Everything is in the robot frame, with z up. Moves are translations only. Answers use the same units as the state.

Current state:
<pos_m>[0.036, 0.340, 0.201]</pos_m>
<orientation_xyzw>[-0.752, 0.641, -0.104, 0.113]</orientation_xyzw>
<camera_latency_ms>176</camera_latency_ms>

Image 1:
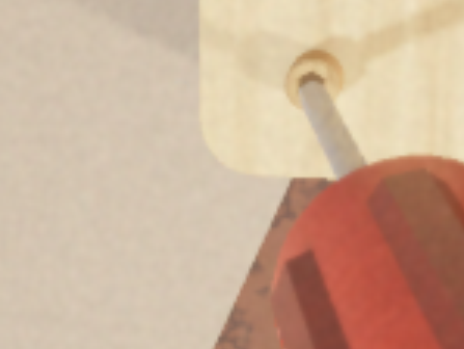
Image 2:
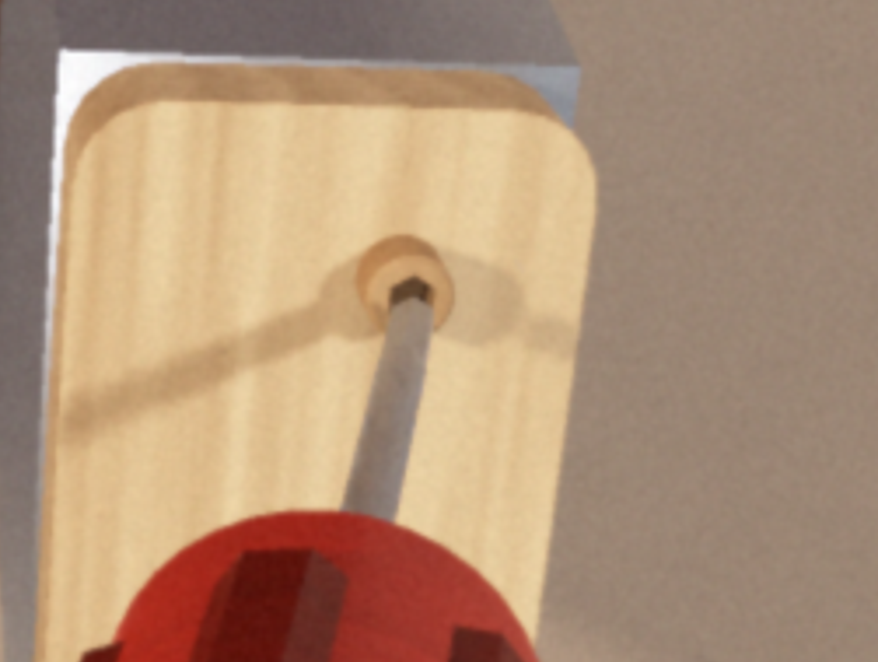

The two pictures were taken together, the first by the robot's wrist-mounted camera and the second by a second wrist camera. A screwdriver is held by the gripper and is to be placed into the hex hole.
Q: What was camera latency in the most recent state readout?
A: 176 ms
